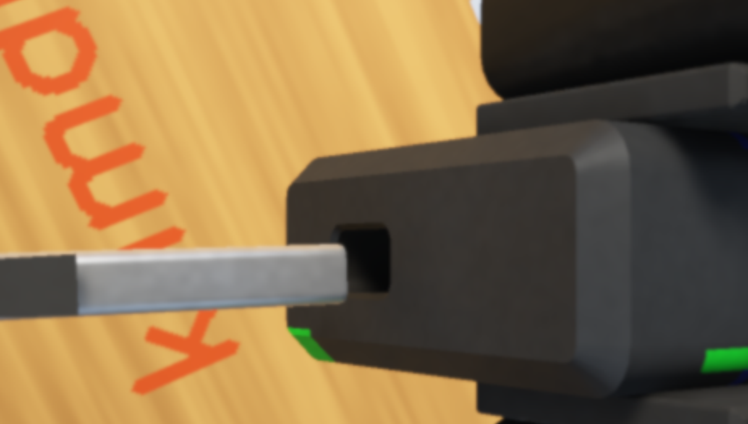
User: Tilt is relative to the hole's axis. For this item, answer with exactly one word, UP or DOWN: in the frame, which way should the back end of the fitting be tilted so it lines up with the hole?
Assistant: UP

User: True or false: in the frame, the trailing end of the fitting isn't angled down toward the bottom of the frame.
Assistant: False

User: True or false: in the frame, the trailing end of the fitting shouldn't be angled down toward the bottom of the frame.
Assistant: True

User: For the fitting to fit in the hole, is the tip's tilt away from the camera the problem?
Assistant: No

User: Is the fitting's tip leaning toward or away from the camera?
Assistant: It's leaning toward the camera.

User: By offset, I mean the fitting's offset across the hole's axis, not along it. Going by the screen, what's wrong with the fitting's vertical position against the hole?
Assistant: It's low

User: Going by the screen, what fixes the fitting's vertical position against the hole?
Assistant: Bring it higher

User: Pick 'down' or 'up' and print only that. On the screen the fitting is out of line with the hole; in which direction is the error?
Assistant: down

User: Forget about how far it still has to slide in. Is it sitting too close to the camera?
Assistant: Yes
